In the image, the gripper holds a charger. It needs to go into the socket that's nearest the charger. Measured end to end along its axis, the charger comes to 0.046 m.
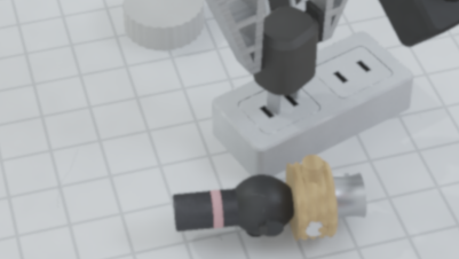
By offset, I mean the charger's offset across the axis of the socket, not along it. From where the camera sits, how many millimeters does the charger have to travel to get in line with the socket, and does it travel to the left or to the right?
2 mm, to the left

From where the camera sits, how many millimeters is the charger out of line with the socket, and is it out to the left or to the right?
2 mm, to the right

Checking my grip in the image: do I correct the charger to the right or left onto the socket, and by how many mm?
Left, 2 mm

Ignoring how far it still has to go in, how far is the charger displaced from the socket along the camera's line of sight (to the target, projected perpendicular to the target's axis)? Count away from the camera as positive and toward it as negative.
+1 mm

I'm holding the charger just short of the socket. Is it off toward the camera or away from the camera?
It's off away from the camera.

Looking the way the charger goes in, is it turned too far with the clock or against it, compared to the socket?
Against it

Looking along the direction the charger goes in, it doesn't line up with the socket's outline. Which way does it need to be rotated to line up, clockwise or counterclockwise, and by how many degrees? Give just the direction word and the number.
clockwise 14

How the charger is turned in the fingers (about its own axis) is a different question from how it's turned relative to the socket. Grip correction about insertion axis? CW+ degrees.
+14°

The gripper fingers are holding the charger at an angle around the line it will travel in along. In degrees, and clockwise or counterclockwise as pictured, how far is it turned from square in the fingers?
14 degrees, counterclockwise
